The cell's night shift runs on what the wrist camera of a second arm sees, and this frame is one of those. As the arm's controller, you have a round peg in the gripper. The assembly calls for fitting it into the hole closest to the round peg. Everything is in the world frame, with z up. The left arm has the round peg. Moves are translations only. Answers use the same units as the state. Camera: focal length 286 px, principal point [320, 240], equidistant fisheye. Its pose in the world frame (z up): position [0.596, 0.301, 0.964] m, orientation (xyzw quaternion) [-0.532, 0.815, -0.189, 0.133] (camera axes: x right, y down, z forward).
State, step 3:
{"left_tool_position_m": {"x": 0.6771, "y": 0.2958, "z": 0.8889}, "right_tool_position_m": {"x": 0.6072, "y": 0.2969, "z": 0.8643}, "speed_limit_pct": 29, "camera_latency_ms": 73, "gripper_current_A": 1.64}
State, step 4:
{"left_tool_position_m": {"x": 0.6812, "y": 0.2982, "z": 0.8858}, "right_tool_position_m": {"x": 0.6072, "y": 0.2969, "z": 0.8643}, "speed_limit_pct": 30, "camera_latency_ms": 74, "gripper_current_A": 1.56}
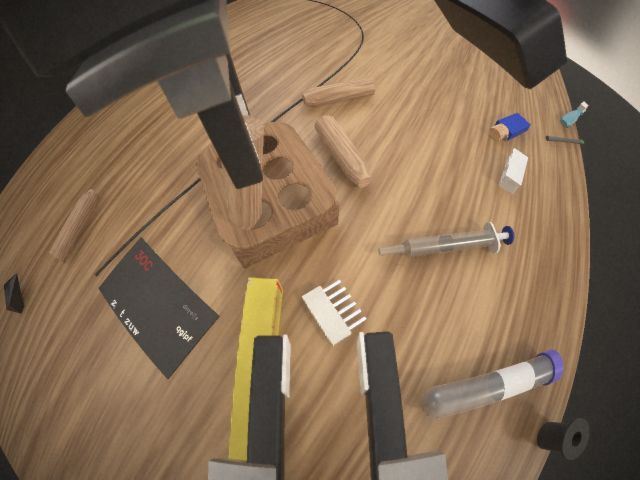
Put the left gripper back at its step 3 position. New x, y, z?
{"x": 0.6771, "y": 0.2958, "z": 0.8889}
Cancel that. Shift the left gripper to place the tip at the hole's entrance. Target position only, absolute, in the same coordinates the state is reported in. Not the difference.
{"x": 0.6860, "y": 0.2919, "z": 0.8847}
